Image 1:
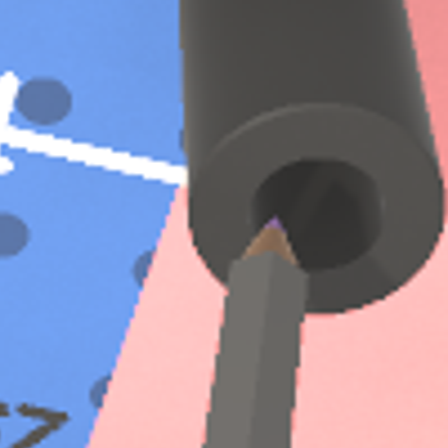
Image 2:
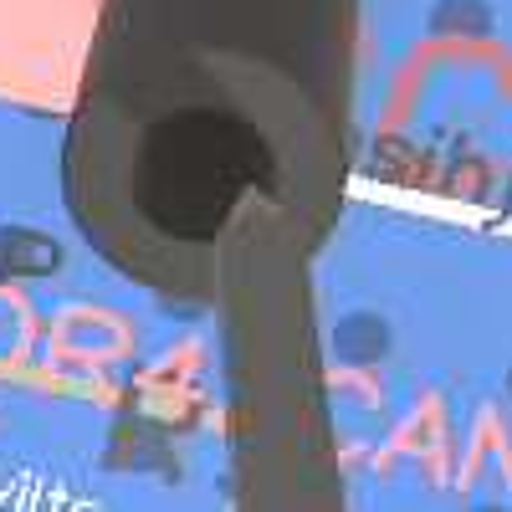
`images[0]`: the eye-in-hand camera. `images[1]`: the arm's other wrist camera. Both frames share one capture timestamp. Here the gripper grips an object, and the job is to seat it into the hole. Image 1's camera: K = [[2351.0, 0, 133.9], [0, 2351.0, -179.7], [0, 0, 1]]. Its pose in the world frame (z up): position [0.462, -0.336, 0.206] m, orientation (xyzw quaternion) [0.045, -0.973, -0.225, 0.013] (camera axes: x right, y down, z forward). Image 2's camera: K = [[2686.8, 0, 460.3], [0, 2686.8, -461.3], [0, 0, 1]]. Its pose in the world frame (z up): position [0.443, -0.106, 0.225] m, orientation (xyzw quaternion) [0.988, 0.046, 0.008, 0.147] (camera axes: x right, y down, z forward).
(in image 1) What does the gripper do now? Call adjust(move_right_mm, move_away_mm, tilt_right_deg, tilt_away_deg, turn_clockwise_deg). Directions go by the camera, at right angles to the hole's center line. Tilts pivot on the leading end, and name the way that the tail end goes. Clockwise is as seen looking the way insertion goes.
adjust(3.8, 0.7, 8, 1, 0)
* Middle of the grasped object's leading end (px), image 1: (274, 221)
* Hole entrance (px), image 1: (317, 215)
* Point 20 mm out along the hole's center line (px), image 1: (336, 362)
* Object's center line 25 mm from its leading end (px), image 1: (250, 410)
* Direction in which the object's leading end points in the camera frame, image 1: [0.13, -0.43, 0.89]
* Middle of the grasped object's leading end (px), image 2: (250, 188)
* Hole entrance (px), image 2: (203, 176)
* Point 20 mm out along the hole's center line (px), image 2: (178, 320)
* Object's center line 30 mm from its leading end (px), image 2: (277, 417)
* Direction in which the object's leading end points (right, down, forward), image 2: [-0.14, -0.29, 0.95]
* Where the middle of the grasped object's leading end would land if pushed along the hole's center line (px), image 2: (251, 179)
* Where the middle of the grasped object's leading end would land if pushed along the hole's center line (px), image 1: (273, 212)
